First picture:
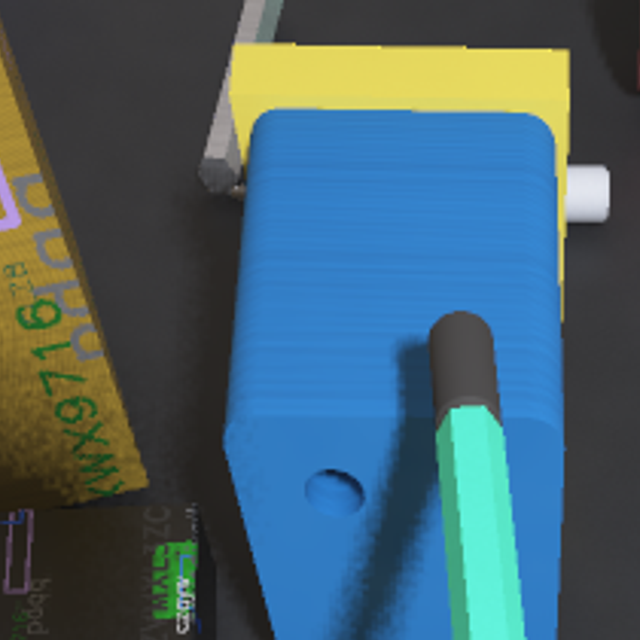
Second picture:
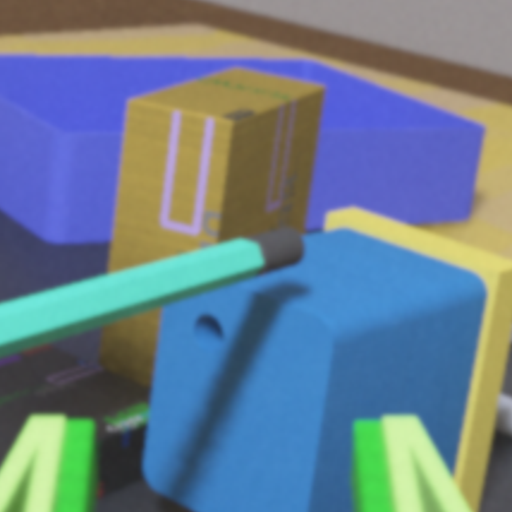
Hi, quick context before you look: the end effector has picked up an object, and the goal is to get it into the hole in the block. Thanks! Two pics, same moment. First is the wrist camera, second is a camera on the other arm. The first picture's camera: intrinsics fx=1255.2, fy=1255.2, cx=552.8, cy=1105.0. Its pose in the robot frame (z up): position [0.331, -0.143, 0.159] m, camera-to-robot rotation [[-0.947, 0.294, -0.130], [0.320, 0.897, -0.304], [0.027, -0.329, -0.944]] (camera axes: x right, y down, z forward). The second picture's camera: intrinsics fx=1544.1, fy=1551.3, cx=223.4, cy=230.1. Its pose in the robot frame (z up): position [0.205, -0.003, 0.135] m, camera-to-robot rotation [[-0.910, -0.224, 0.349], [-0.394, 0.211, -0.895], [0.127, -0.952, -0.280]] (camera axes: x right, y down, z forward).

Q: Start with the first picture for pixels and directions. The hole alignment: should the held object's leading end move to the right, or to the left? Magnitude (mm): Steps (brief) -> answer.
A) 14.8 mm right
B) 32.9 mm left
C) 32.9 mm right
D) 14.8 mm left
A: Leading end at [460, 334], hole at [334, 493]
Gap along the axis ≈ 0.4 mm
Pushed straight in, it lands at [460, 332]
Its miss has a component of 120.2 px to the right
Scale that way ≈ 8.12 px/mm
Offset = 120.2 / 8.12 = 14.8 mm
Answer: D

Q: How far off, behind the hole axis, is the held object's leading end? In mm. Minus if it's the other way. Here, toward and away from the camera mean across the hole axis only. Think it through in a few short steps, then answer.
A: The first picture: leading end at [460, 334], hole at [334, 493]
The second picture: leading end at [291, 245], hole at [208, 333]
Let g be the gap along the axis, d the offset away from the first picture's camera, and s the offset to the right in the first picture
s ≈ 14.8 mm
In the first picture it looks -18.4 mm out along the axis: 0.71 g + 0.7 d - 0.04 s = -18.4
In the second picture it looks -11.7 mm across the axis (down is positive): 0.8 d + 0.6 s = -11.7
Solving: g = 0.3 mm, d = -25.7 mm
Answer: -25.7

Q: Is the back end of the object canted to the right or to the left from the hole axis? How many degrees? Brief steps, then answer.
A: Leading end at [460, 334]
30 mm back along its center line: [479, 540]
If it were straight, that would be at [458, 540]
The difference has a component of 21.0 px to the right
At about 9.28 px/mm, that's 21.0 / 9.28 = 2.3 mm
Its back end leans asin(2.3 / 30) = 4° that way, so its leading end points to the left
Answer: 4 degrees right
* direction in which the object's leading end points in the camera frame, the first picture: [-0.09, -0.94, 0.33]
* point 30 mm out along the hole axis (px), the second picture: [103, 362]
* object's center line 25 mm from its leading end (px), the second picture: [213, 268]
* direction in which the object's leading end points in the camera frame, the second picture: [0.59, -0.15, 0.79]
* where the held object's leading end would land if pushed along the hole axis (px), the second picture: [292, 245]

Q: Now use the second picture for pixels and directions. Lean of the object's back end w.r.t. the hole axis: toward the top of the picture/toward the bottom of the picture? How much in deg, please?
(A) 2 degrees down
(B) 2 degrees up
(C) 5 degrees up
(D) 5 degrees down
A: A

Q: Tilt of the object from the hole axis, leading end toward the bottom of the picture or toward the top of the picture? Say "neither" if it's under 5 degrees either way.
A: neither
